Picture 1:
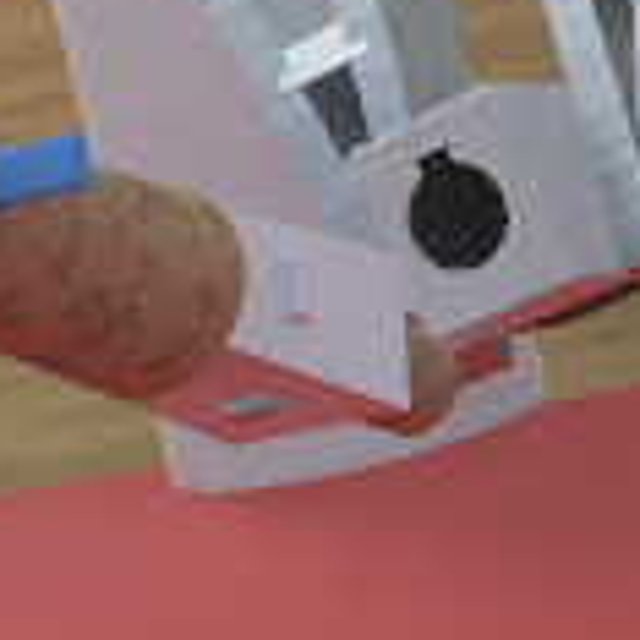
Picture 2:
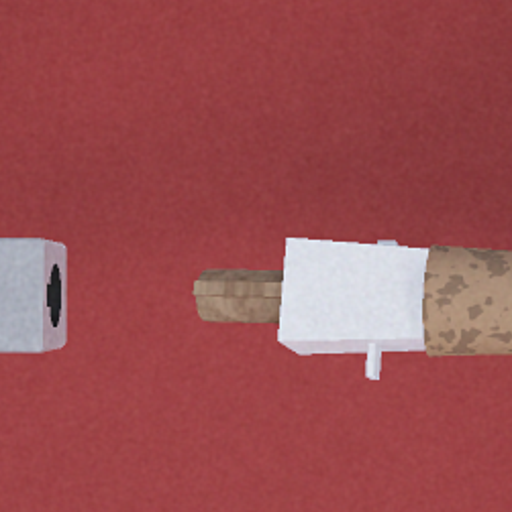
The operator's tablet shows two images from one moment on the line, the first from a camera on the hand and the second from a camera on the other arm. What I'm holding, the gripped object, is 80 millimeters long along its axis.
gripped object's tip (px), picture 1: [416, 385]
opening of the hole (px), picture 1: [457, 216]
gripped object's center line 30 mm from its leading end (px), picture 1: [105, 279]
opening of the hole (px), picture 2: [55, 295]
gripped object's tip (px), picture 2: [204, 295]
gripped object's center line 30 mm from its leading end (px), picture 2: [465, 301]
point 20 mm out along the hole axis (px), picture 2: [241, 297]
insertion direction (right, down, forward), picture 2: [-1.00, -0.01, 0.02]
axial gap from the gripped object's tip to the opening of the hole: 15.4 mm
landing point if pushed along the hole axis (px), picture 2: [72, 293]
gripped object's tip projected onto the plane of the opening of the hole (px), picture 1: [521, 364]
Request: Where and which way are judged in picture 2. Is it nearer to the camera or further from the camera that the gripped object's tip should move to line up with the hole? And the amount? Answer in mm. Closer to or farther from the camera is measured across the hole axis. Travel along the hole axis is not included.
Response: nearer, 10.1 mm
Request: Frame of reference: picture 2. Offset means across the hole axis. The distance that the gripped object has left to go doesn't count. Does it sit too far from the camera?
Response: Yes.
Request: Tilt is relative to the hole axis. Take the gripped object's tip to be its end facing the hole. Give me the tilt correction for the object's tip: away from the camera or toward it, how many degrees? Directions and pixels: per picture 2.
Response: Toward the camera, 17°
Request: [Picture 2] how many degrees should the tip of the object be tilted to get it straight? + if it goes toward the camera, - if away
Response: +17°
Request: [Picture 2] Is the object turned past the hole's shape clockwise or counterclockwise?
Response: clockwise
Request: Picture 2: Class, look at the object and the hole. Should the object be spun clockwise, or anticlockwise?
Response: anticlockwise
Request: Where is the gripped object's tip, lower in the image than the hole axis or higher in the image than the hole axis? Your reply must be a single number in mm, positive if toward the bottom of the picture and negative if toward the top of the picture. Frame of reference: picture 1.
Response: 9.7
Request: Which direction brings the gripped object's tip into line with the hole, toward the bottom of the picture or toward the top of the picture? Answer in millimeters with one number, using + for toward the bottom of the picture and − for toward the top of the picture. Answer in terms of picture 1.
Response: -9.7
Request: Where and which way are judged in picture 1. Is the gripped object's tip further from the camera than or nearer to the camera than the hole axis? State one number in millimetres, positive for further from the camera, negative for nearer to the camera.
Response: -2.9
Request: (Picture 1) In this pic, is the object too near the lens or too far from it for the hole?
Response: Too near
